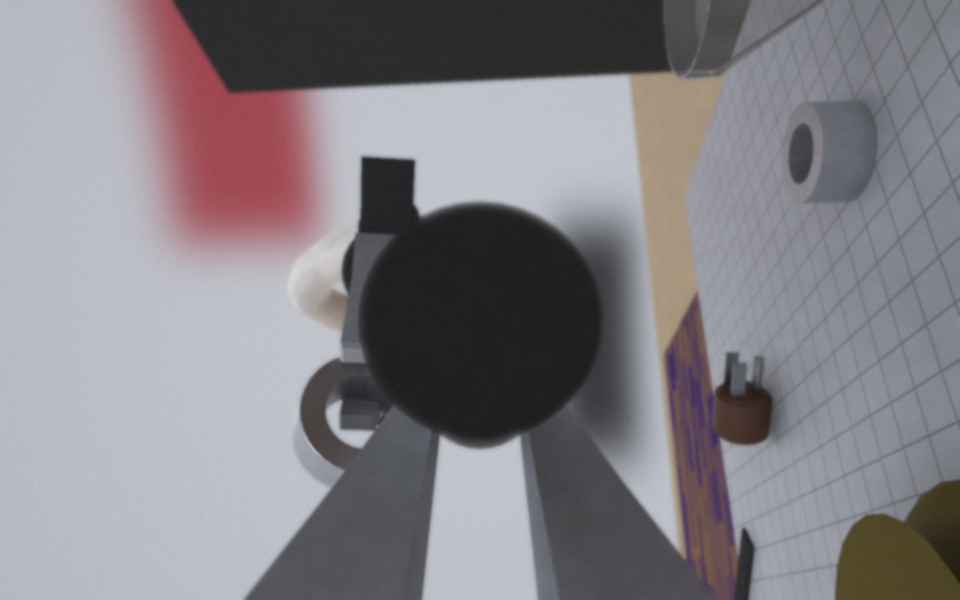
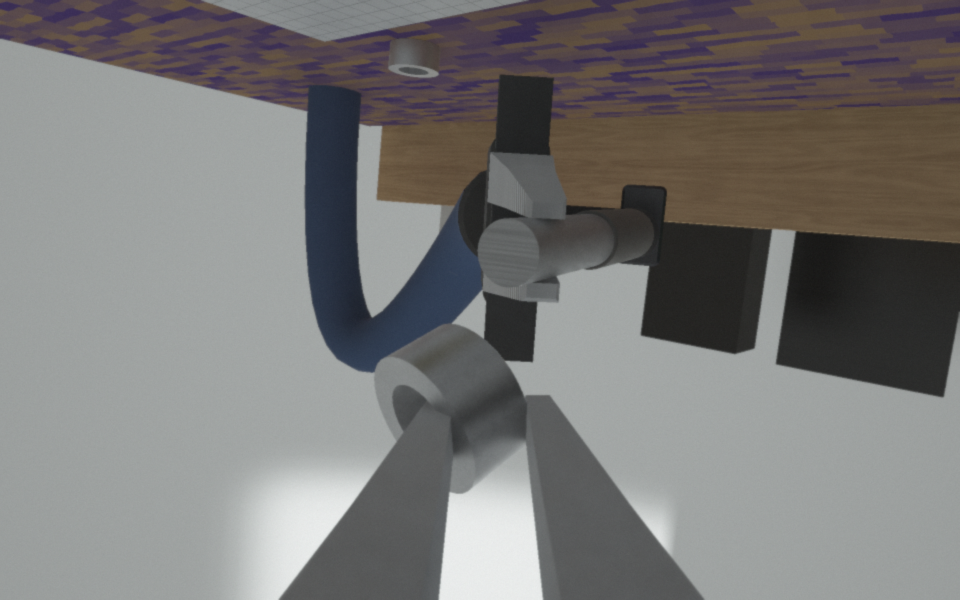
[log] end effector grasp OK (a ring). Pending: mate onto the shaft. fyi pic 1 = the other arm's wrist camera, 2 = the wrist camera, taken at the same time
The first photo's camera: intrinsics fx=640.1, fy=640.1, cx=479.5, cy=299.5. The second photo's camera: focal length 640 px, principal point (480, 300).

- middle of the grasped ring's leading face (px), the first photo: (365, 410)
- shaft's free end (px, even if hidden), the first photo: (480, 412)
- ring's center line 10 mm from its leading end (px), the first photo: (358, 422)
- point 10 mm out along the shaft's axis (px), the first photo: (480, 415)
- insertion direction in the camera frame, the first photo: [0.00, -0.24, -0.97]
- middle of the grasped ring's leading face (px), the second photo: (476, 389)
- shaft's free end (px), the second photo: (507, 253)
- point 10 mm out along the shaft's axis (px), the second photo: (489, 256)
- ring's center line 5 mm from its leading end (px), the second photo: (462, 398)
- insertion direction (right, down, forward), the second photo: [0.49, -0.14, 0.86]
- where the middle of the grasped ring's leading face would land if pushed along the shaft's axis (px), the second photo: (505, 374)
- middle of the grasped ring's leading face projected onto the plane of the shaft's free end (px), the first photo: (354, 406)

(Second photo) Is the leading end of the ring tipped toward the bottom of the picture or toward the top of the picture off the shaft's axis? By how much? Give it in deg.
10 deg up

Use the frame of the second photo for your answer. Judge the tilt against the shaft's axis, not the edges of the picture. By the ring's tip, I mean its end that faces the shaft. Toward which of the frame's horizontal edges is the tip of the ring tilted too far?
Toward the top edge

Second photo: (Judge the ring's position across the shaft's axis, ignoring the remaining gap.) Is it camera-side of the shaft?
No.

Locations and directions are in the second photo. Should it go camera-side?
Yes.

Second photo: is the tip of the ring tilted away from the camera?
no

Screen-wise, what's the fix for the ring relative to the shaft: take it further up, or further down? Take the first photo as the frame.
Take it further down on the screen.

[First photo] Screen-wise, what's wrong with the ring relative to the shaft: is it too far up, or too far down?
It's too far up on the screen.

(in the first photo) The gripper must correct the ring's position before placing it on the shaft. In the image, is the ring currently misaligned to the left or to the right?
To the left

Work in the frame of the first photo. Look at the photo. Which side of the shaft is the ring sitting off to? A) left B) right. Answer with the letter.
A
